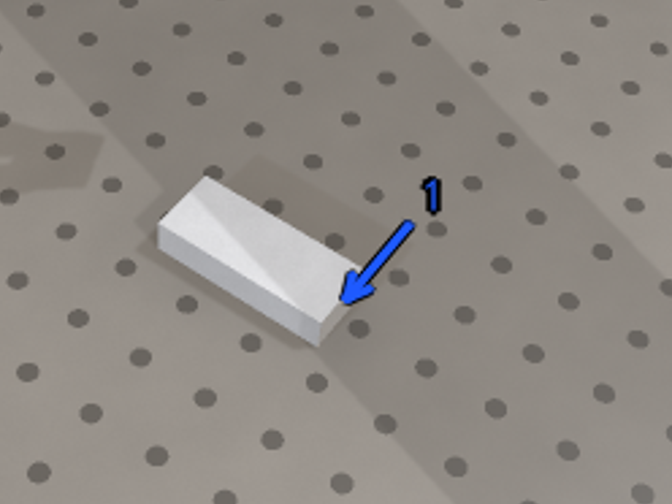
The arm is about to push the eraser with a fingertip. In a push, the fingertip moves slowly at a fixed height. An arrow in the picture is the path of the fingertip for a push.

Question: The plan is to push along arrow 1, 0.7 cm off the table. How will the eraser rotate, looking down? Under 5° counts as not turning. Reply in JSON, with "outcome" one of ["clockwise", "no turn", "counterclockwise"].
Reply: {"outcome": "clockwise"}
